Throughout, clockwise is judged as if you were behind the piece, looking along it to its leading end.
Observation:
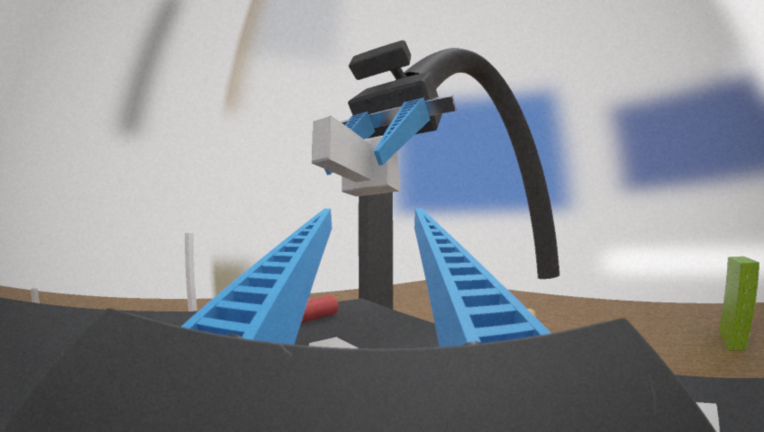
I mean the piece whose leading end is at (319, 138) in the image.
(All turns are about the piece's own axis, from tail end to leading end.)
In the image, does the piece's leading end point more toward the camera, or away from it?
toward
